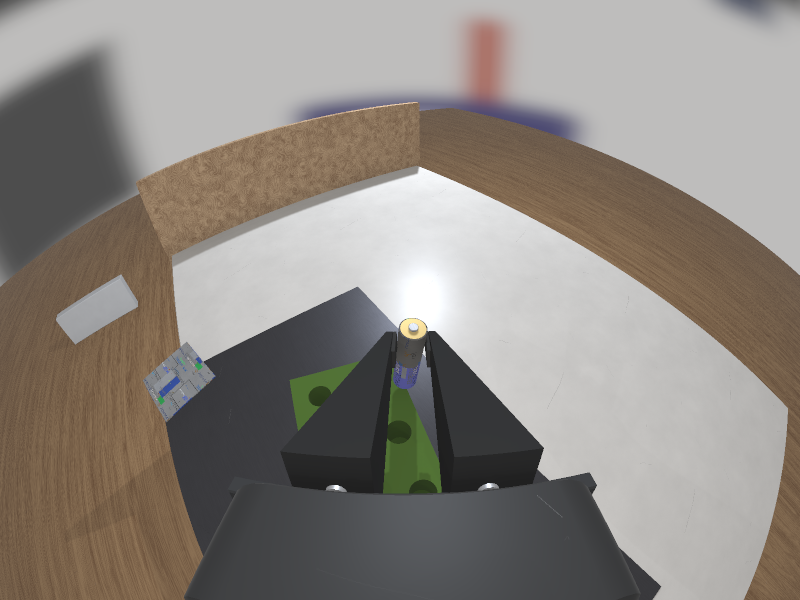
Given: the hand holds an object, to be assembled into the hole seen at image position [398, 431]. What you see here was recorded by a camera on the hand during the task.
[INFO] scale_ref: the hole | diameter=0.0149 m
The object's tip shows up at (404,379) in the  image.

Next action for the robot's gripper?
Tilt the object's upper end 6 deg left and 3 deg farther from the camera, pivoting on its lower end. Move the object 0.0053 m left and 0.0328 m closer to the camera. Then push it straight in.
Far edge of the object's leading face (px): (404,369)
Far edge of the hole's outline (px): (397,420)
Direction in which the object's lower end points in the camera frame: [-0.07, 0.69, 0.72]
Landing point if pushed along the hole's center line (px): (404,383)
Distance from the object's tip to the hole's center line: 0.0332 m
